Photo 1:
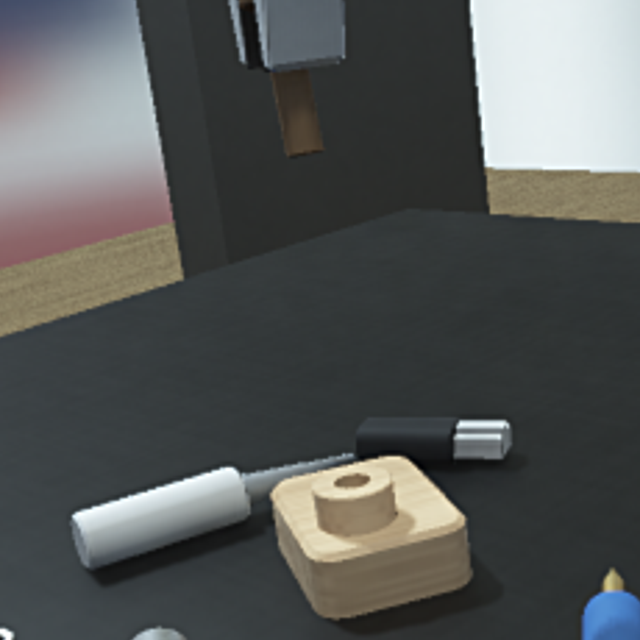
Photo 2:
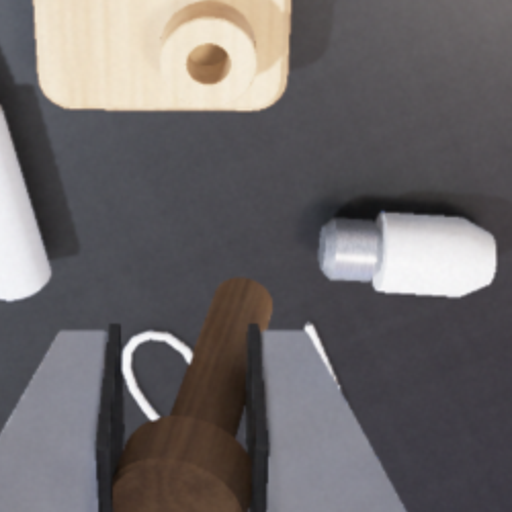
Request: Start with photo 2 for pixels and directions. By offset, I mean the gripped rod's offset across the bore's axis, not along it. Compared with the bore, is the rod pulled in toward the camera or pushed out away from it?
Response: Pushed out

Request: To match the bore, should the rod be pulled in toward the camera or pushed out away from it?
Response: Pulled in

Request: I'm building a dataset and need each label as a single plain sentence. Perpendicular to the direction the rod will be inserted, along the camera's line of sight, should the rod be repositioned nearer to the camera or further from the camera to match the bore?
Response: It should be repositioned nearer to the camera.

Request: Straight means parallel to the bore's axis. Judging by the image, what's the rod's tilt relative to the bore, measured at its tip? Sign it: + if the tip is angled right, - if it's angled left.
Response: 13°

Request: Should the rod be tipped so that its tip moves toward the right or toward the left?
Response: Its tip should move toward the left.

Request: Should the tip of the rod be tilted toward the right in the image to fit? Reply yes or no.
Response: no

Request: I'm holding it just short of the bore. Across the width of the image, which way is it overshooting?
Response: To the right.

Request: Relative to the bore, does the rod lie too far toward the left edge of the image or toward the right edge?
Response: It lies too far toward the right edge.

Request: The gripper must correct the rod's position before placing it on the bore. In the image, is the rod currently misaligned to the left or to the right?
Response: To the right
